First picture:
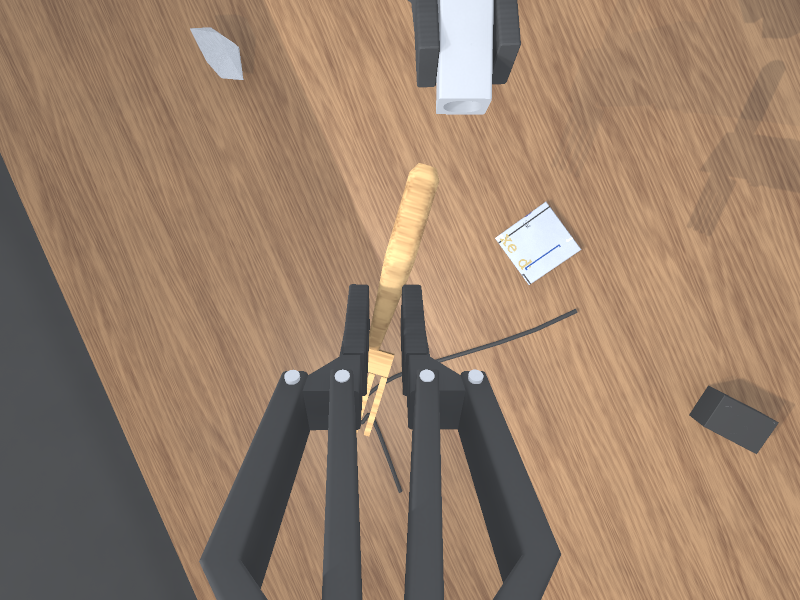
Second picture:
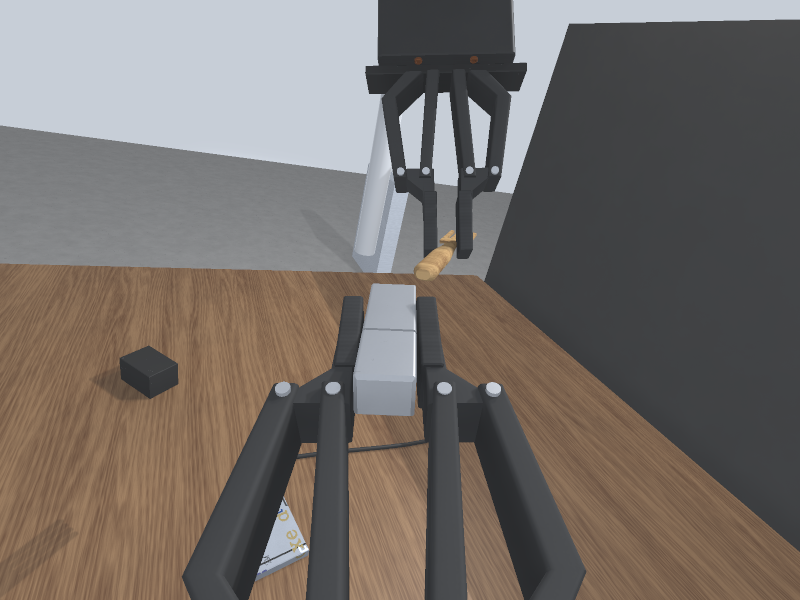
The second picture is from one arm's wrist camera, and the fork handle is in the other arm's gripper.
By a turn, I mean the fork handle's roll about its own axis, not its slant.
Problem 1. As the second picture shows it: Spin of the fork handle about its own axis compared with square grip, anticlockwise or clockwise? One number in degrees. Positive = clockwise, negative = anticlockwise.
4
